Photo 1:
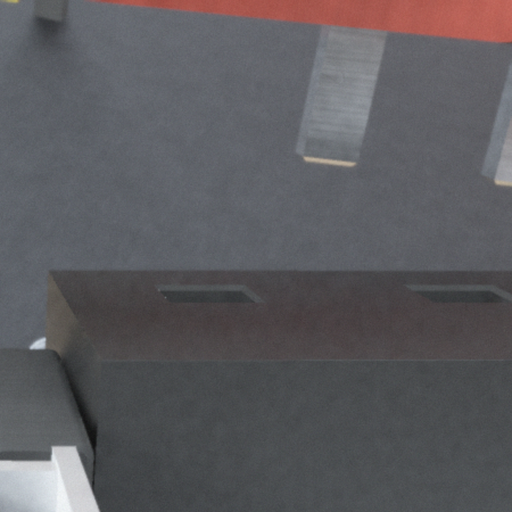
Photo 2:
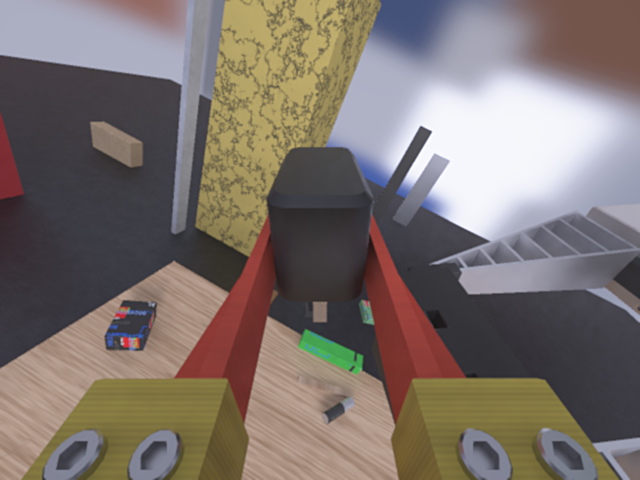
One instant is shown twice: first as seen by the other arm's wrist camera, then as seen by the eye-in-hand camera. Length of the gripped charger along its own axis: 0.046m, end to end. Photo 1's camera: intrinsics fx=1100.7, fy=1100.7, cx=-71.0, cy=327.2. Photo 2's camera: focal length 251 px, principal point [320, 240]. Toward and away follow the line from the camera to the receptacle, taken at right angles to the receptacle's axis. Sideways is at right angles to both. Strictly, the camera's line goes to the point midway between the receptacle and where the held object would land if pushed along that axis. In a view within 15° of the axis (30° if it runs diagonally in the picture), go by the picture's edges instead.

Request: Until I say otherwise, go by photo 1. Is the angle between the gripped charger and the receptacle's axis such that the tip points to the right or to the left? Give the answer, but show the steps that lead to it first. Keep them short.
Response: Tip at [419, 173]
10 mm back along its center line: [440, 87]
If it were straight, that would be at [431, 86]
The difference has a component of 9.0 px to the right
At about 9.46 px/mm, that's 9.0 / 9.46 = 1.0 mm
Its rear end leans asin(1.0 / 10) = 6° that way, so its tip points to the left
Final answer: Left
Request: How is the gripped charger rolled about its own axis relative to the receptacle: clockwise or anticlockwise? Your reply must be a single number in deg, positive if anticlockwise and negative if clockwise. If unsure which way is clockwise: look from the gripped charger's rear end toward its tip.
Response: -8
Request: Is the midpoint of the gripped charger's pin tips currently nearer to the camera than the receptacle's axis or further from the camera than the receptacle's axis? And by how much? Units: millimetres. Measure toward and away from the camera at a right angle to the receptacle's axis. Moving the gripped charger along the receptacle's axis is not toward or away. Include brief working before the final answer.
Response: Photo 1: tip at [419, 173], receptacle at [337, 293]
Photo 2: tip at [319, 291], receptacle at [453, 348]
Let g be the gap along the axis, d the offset away from photo 1's camera, and s the offset to the right in photo 1
s ≈ 6.0 mm
In photo 1 it looks 15.1 mm out along the axis: 0.97 g + 0.24 d - 0.01 s = 15.1
In photo 2 it looks -43.0 mm across the axis (right is positive): -0.88 d - 0.47 s = -43.0
Solving: g = 4.3 mm, d = 45.7 mm
Final answer: Further, 45.7 mm
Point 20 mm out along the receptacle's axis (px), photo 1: [367, 50]
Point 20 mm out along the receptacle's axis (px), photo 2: [478, 309]
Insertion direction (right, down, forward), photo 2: [0.00, 0.78, 0.62]
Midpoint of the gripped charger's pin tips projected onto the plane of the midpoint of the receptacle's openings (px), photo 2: [320, 298]
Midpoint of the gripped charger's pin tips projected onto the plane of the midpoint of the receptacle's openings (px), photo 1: [414, 207]
